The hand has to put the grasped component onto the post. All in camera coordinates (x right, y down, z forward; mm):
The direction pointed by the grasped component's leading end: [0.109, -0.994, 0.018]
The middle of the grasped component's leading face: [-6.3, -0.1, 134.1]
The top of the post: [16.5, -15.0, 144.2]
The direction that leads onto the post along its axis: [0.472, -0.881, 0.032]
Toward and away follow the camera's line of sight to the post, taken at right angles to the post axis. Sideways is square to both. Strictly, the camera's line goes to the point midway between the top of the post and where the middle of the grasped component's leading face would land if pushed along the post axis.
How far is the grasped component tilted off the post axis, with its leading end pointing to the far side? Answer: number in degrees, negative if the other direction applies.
-1

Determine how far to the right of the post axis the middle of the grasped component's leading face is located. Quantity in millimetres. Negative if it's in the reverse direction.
-13.0

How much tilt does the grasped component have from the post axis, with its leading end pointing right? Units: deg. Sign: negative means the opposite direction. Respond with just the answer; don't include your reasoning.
-22

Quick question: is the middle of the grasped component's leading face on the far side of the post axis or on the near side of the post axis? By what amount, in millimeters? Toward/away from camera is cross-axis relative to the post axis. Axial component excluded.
Near side, 9.3 mm
